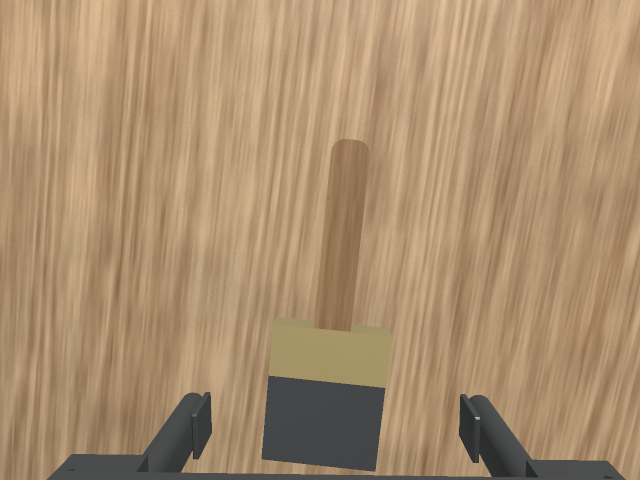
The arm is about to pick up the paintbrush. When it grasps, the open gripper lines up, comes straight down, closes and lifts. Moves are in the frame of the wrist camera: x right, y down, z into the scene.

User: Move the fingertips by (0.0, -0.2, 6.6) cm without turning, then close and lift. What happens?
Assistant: The fingers miss it, and close on air.
